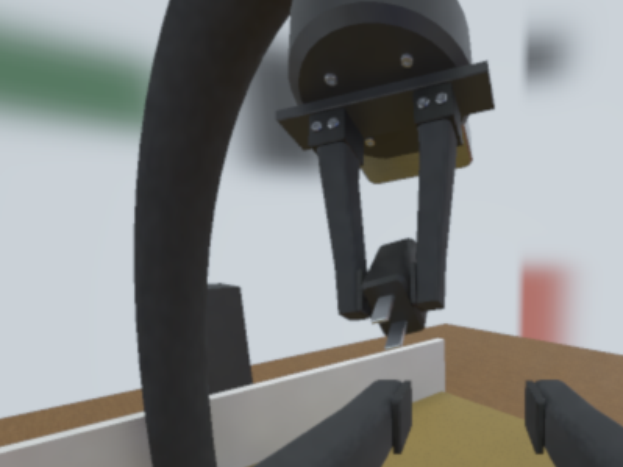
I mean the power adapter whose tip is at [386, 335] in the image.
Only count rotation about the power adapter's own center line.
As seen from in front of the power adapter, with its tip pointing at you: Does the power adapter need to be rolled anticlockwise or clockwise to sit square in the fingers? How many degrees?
Clockwise, 5 degrees
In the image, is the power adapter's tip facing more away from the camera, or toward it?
Toward
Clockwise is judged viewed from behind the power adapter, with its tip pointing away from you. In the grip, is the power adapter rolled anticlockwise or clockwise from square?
Clockwise
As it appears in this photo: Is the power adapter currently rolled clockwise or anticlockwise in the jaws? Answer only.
Anticlockwise
